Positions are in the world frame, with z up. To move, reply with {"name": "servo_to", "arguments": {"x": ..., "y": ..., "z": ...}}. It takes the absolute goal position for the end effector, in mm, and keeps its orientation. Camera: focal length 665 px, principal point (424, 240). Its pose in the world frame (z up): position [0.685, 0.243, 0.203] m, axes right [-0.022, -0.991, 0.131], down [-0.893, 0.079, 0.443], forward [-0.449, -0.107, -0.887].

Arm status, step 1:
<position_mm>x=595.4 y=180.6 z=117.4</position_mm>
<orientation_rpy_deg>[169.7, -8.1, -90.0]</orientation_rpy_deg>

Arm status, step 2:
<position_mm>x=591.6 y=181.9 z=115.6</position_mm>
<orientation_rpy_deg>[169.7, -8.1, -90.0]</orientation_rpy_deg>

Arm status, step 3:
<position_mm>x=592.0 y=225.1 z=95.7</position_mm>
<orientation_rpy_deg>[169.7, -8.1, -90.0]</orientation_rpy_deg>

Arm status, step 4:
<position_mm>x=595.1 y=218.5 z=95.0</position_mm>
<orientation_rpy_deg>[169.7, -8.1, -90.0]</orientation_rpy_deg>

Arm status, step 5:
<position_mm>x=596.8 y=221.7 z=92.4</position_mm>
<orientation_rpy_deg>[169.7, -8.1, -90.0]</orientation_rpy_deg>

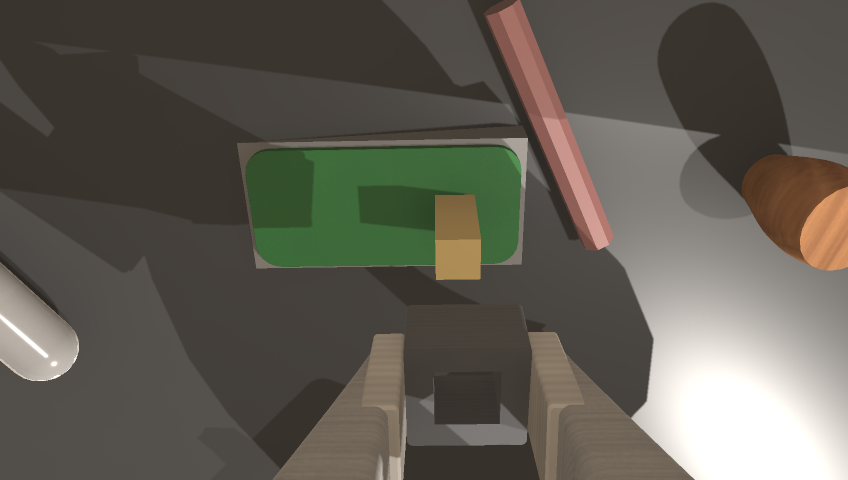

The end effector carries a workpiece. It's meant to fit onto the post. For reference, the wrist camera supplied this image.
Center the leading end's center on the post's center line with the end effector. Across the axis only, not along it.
{"name": "servo_to", "arguments": {"x": 596.5, "y": 221.5, "z": 92.4}}
